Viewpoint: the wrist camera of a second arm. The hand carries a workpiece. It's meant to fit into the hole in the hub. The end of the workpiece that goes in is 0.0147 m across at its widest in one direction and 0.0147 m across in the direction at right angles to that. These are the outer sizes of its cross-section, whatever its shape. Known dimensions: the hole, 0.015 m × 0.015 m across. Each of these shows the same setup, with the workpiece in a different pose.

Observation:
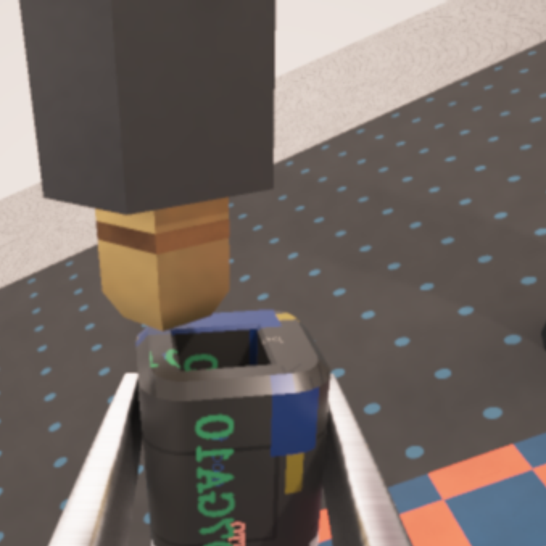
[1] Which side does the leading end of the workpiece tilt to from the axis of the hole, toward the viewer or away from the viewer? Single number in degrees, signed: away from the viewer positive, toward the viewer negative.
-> -4.7
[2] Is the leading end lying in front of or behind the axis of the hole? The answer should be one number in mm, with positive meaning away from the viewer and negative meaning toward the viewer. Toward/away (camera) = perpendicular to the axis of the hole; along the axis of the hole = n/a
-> -0.2
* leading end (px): [167, 316]

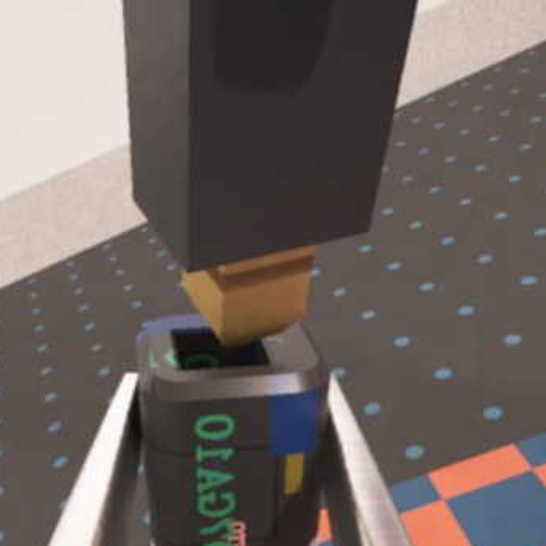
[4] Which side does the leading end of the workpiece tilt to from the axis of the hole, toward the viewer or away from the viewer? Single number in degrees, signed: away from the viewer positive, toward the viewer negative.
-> 14.1
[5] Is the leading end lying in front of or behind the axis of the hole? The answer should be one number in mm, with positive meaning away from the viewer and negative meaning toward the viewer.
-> 0.0
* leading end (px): [240, 322]

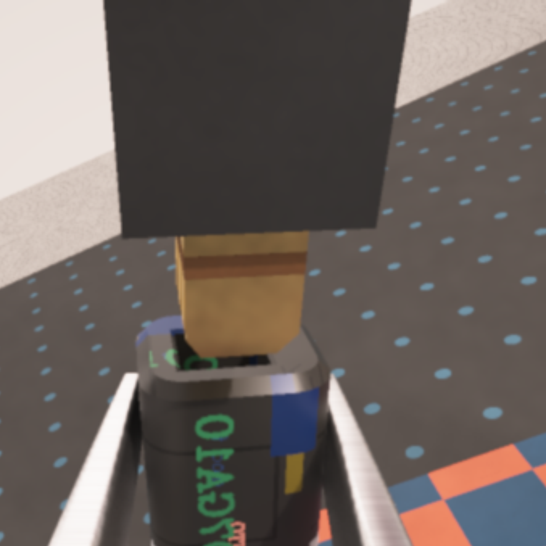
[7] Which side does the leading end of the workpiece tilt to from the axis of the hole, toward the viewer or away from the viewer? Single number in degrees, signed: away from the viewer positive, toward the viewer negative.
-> 7.3
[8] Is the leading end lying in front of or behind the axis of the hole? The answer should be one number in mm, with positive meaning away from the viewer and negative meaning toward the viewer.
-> -18.0
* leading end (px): [233, 335]

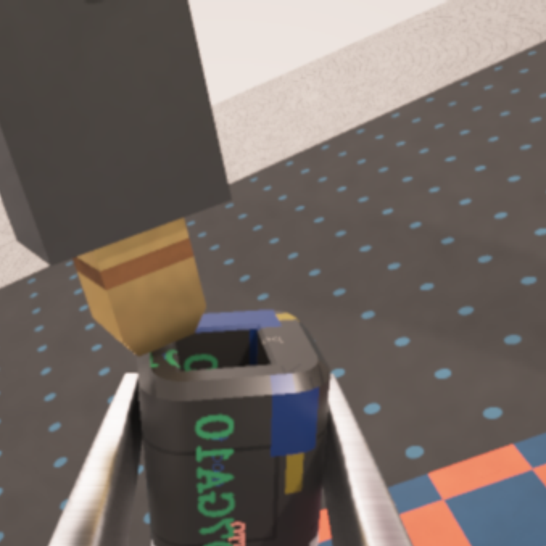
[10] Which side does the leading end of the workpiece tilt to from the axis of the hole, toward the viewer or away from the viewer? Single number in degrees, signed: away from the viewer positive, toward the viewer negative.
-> -1.1
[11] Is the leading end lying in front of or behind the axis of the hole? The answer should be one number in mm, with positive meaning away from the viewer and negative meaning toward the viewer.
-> -0.4
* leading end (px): [155, 336]

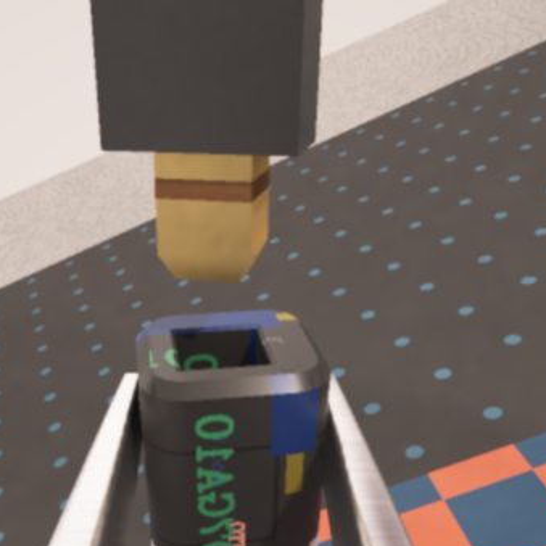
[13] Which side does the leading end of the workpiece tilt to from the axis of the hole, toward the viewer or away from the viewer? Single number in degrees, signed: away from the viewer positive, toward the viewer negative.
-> -4.1
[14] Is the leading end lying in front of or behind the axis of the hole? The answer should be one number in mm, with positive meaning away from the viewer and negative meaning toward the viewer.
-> 2.8
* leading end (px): [215, 272]
